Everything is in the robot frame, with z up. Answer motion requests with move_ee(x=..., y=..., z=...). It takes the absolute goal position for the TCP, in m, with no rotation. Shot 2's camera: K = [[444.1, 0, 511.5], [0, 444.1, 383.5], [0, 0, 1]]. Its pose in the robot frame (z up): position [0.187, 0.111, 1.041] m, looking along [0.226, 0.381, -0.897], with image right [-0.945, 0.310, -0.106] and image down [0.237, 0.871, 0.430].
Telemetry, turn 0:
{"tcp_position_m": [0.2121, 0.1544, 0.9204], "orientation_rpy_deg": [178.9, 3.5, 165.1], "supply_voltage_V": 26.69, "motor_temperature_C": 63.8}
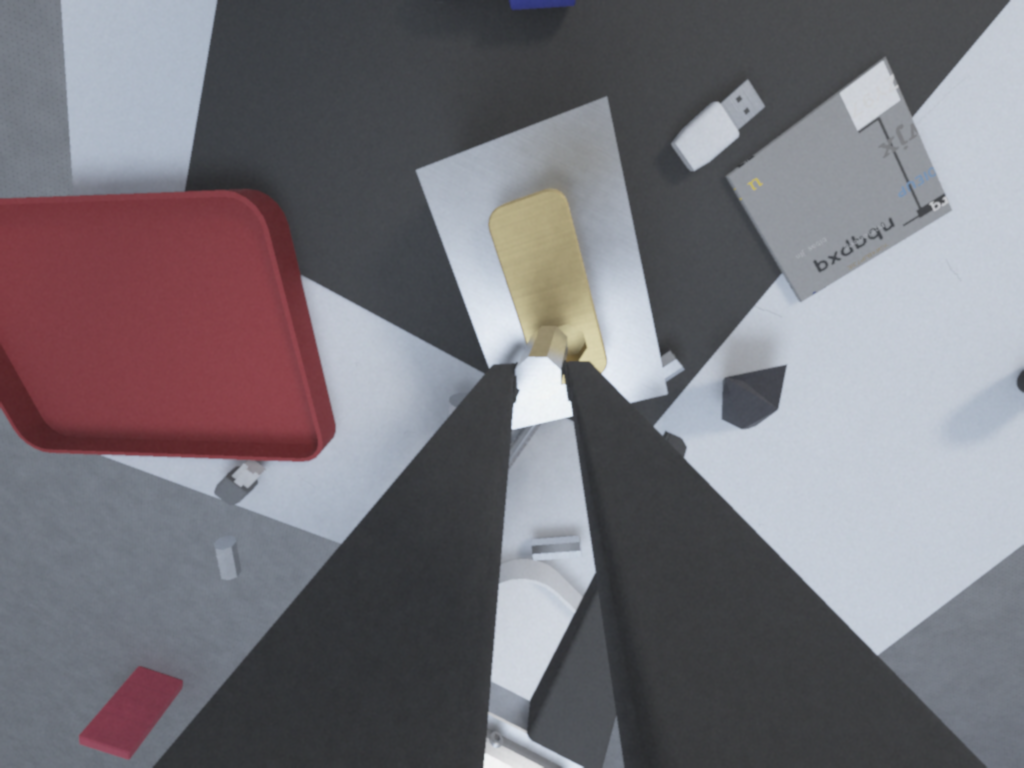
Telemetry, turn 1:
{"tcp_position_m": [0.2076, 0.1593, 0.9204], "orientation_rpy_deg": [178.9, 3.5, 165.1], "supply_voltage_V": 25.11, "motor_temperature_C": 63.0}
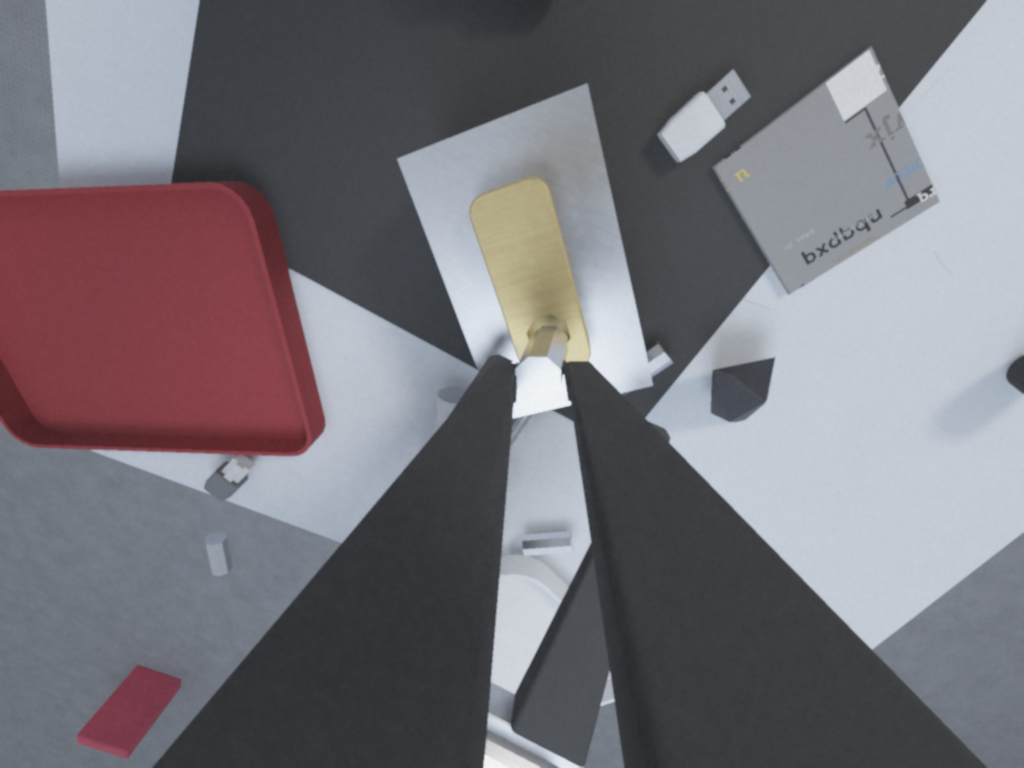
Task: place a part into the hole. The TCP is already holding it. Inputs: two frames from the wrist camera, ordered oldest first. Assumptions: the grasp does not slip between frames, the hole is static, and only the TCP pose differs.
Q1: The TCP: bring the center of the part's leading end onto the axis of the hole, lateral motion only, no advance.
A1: move_ee(x=0.2076, y=0.1580, z=0.9204)

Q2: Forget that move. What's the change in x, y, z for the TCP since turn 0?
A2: [-0.0045, 0.0049, 0.0000]

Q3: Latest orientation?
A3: [178.9, 3.5, 165.1]

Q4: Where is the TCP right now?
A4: [0.2076, 0.1593, 0.9204]

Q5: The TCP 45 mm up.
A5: move_ee(x=0.2076, y=0.1593, z=0.9654)
